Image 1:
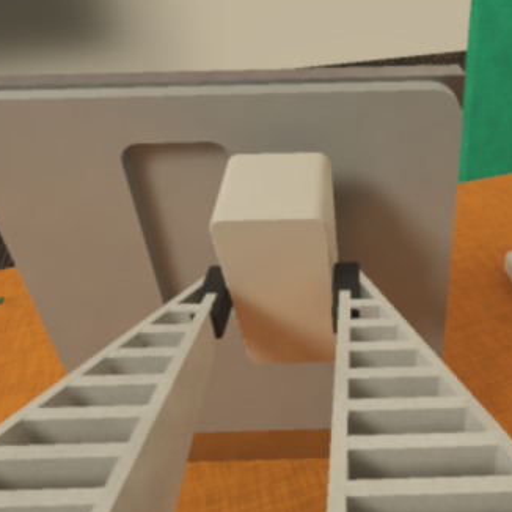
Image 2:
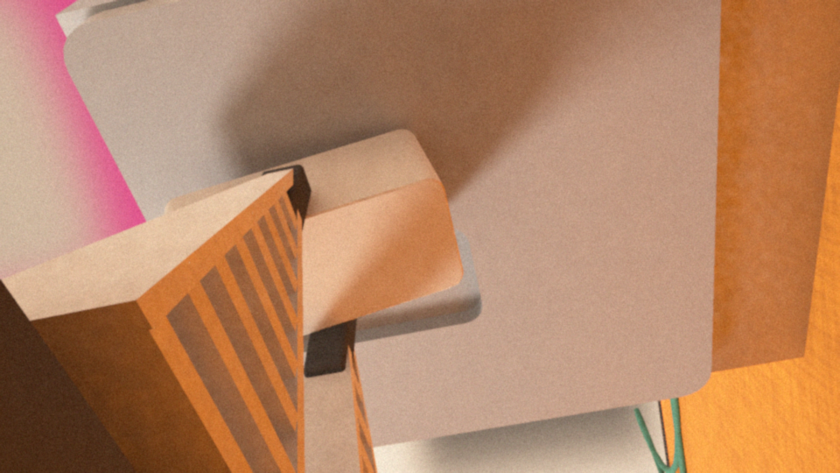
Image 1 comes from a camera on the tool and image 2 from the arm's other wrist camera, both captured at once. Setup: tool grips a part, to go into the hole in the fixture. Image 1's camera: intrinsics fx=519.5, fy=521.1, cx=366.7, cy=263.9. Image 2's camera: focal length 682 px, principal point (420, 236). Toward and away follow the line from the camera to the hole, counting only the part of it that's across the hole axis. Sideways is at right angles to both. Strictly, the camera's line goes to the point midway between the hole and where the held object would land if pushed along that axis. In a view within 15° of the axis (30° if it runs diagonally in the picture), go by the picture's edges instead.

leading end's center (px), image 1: (290, 235)
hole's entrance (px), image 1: (195, 238)
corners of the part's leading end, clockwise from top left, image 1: (225, 153), (329, 151), (340, 297), (260, 299)
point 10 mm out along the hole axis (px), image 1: (184, 259)
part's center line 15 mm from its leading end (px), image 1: (285, 279)
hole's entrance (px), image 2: (359, 295)
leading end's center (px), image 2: (306, 213)
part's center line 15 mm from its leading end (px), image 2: (314, 254)
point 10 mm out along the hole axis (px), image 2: (356, 326)
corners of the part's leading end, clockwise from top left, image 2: (159, 201), (412, 124), (436, 223), (207, 296)
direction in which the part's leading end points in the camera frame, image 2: [-0.23, -0.51, 0.83]
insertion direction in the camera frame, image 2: [-0.02, -0.55, 0.83]
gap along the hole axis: 5 mm
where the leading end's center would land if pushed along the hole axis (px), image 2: (309, 199)
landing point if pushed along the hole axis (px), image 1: (292, 225)

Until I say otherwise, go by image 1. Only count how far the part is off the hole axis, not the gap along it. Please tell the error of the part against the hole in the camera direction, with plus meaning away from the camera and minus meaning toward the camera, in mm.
-14 mm

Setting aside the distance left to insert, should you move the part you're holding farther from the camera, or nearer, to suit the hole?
Farther

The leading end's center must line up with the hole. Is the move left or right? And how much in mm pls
22 mm left

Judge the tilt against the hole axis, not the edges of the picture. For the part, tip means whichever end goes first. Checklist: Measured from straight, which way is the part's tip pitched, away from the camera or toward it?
The tip is pitched 11° toward the camera.

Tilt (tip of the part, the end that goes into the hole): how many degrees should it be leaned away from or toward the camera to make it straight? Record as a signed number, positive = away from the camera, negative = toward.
11°

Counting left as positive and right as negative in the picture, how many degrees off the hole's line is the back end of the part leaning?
-5°

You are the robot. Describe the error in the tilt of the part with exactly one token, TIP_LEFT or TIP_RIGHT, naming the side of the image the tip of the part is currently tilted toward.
TIP_LEFT

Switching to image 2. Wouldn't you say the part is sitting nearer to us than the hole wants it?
Yes
